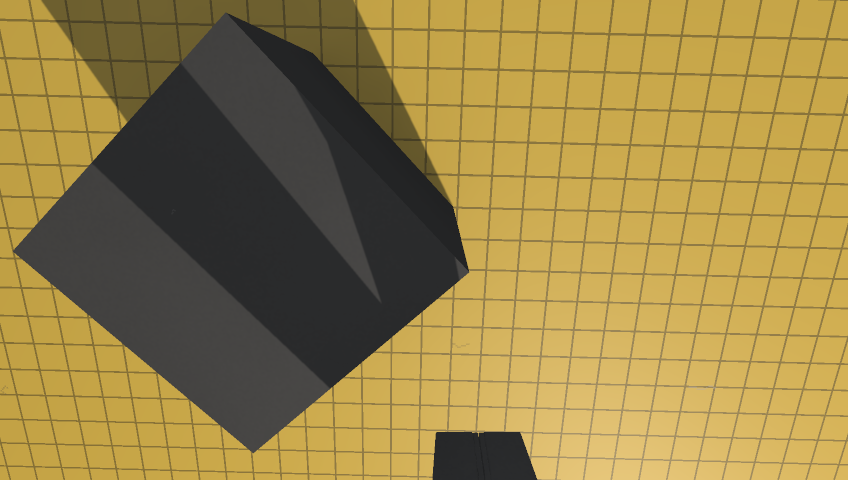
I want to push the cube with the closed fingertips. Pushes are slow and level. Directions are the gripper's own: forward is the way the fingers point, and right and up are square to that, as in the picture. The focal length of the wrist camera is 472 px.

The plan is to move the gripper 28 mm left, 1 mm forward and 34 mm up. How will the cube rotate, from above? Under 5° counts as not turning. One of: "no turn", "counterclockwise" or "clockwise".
no turn
